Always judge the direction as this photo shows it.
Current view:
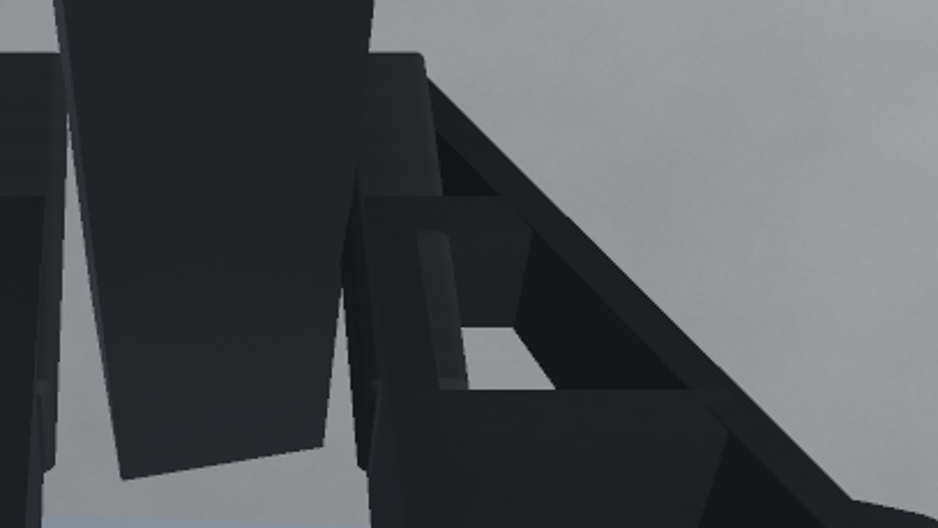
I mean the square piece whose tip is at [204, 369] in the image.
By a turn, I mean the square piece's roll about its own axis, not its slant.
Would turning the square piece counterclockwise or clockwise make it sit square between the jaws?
clockwise
